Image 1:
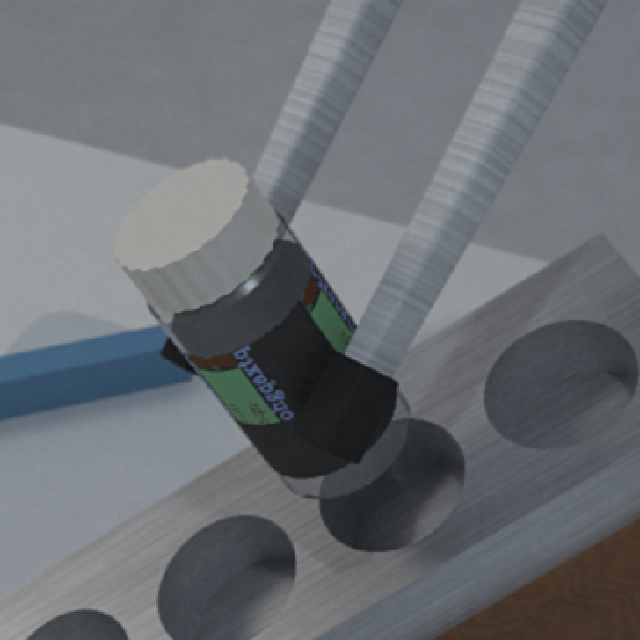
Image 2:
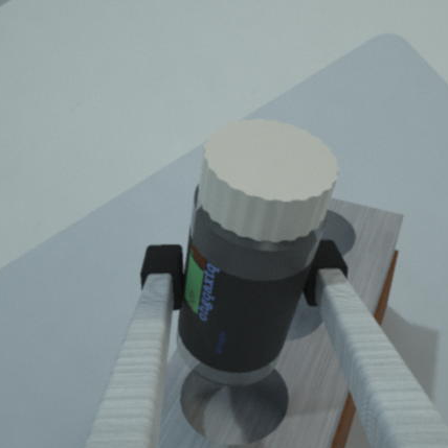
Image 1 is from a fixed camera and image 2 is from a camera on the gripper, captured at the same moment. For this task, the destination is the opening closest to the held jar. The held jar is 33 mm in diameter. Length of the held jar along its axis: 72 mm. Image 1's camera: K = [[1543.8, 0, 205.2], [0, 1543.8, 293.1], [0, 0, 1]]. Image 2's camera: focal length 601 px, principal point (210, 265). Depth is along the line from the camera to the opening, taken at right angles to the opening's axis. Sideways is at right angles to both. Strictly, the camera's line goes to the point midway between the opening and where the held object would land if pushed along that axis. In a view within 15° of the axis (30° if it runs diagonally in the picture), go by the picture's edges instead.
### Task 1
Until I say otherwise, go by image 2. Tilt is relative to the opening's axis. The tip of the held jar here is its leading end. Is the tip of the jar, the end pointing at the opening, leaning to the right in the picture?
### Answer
No
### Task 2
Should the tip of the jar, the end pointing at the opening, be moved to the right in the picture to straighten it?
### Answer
Yes
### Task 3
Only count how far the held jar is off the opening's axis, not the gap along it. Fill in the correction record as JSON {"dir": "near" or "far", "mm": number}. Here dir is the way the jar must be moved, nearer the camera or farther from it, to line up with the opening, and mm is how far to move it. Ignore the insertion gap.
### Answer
{"dir": "near", "mm": 4}
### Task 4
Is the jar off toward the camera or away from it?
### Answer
away
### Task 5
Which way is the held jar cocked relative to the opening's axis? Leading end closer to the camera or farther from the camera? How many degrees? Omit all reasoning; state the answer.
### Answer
Farther, 2°
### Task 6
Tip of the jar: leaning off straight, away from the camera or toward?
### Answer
Away
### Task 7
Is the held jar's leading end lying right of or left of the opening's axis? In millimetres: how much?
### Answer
Left, 2 mm
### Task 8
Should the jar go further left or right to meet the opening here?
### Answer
right
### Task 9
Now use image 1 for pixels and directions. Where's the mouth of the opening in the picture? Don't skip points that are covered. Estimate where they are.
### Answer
(390, 483)
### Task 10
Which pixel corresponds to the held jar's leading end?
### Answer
(347, 445)
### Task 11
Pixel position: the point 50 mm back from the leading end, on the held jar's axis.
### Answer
(236, 291)
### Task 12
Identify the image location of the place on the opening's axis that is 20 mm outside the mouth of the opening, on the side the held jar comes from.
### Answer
(357, 435)
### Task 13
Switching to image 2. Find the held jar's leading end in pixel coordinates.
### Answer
(227, 344)
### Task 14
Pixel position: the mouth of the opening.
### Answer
(234, 395)
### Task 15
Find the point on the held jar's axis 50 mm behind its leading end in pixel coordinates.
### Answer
(254, 228)
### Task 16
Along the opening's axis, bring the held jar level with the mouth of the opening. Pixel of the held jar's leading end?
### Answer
(228, 386)
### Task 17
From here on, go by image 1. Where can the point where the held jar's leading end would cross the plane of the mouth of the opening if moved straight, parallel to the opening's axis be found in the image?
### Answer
(386, 499)
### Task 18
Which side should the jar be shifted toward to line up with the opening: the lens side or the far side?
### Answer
the far side
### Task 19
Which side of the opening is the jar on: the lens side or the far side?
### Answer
the lens side
